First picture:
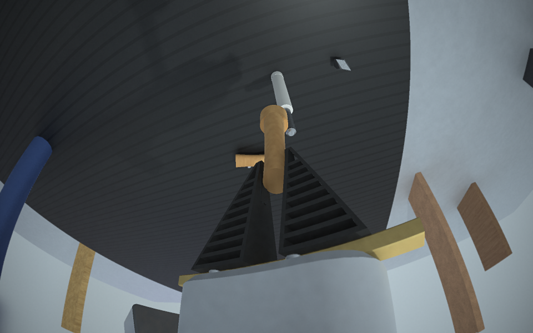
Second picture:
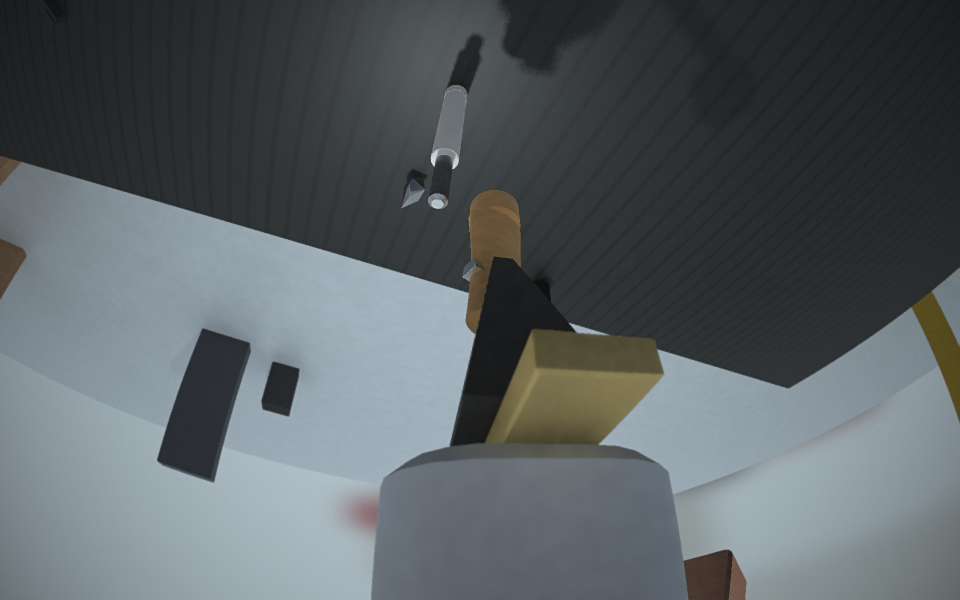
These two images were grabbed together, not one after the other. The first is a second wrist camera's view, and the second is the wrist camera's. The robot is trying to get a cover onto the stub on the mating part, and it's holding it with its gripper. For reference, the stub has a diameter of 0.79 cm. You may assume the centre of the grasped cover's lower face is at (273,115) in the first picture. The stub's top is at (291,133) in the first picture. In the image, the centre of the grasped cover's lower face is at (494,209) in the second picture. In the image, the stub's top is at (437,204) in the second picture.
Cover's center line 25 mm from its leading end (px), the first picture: (274,140)
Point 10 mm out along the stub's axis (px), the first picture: (293,142)
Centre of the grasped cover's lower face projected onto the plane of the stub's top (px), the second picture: (494,208)

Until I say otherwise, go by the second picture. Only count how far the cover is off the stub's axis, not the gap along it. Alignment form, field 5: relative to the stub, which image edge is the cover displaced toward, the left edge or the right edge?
Right edge

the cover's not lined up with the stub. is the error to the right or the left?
to the right
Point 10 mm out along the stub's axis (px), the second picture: (434,221)

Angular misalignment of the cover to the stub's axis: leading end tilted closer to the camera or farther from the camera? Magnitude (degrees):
4° farther

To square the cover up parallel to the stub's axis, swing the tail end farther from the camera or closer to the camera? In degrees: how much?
4° farther

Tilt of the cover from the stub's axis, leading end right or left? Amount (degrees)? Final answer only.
1° left
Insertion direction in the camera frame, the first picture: [-0.07, -0.73, 0.68]
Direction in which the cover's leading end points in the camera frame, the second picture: [0.00, -0.75, 0.66]
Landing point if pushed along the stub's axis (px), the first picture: (273,115)
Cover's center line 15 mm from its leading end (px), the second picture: (495,234)

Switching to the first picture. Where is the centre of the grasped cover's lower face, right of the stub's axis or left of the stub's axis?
Left
